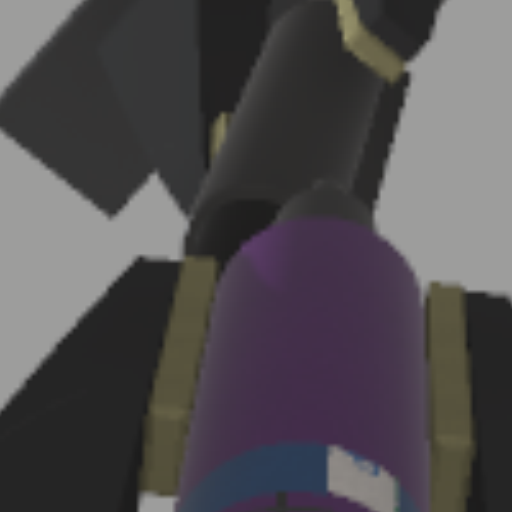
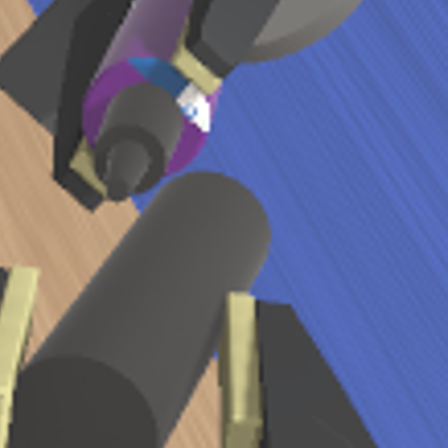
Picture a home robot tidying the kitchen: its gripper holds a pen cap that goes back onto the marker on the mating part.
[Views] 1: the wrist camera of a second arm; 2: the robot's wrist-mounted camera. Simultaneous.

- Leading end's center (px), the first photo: (254, 254)
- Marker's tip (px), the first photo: (328, 193)
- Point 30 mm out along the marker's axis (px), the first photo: (337, 79)
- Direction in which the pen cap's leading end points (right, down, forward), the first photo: [-0.11, 0.33, -0.94]
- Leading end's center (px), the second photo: (208, 230)
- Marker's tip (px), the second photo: (116, 190)
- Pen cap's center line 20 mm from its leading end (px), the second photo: (156, 311)
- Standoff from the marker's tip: 6.2 mm
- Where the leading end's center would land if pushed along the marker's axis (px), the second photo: (213, 208)
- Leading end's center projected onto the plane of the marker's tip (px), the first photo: (250, 283)

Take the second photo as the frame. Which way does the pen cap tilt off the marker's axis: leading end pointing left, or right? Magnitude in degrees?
8° right

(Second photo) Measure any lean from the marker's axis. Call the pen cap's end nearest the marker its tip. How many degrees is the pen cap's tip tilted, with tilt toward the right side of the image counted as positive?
8°

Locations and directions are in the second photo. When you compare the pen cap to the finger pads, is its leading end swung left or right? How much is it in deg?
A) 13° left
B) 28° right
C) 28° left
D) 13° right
D

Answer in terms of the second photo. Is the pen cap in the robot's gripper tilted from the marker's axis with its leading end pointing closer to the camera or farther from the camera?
Closer

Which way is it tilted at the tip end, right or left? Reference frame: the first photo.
left

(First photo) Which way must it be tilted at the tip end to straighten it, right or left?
right
